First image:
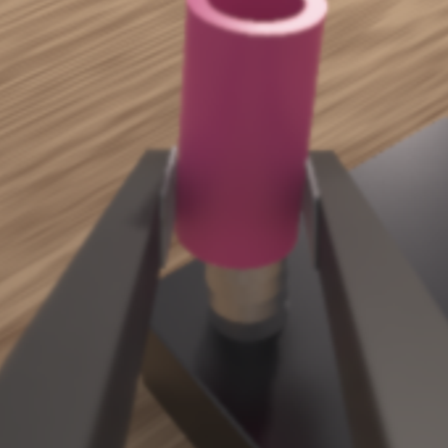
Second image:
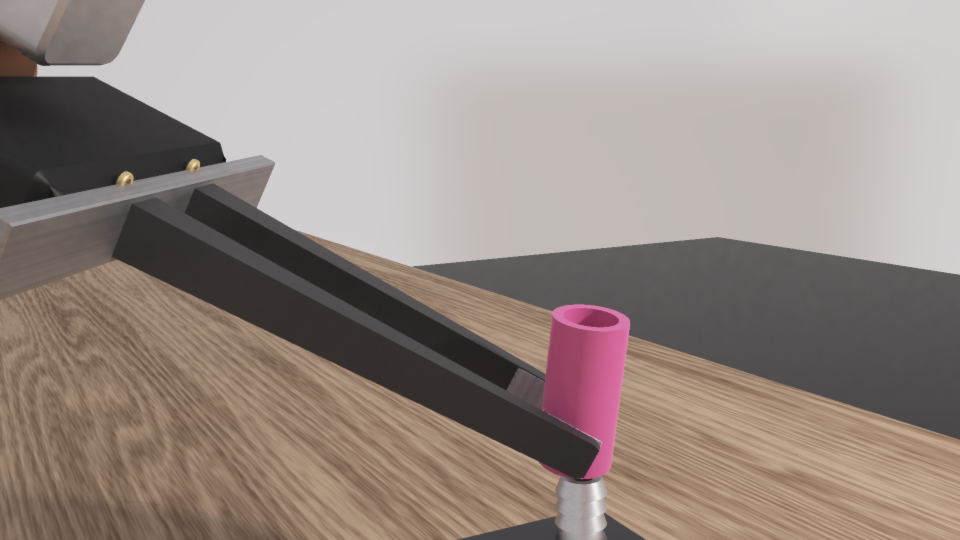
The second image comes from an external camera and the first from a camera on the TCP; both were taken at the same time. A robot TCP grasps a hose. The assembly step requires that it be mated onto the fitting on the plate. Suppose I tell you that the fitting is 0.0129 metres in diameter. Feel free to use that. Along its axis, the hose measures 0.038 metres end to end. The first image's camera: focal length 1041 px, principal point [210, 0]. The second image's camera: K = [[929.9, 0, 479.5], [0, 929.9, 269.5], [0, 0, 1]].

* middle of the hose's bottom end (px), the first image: [235, 228]
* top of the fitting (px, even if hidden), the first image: [245, 234]
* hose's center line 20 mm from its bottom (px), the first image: [246, 114]
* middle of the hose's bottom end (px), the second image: [573, 461]
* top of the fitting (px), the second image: [581, 476]
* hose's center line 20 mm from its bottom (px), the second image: [582, 386]
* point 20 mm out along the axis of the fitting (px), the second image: [582, 398]
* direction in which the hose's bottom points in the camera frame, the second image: [-0.08, 0.96, 0.29]
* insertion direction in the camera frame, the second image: [0.00, 0.99, 0.17]
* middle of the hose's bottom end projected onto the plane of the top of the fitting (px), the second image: [573, 473]
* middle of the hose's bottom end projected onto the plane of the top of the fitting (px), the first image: [236, 244]
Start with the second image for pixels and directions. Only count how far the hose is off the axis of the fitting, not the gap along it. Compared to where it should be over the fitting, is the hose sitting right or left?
left
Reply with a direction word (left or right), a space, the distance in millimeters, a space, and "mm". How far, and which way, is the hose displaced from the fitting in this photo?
left 2.0 mm
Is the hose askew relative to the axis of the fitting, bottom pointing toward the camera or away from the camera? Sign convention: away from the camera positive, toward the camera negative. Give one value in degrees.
+6
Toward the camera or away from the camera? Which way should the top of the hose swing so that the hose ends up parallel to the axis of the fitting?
away
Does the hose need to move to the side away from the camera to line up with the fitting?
No
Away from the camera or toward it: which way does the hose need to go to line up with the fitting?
toward
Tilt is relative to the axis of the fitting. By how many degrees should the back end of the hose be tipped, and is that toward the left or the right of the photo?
6°, toward the left.
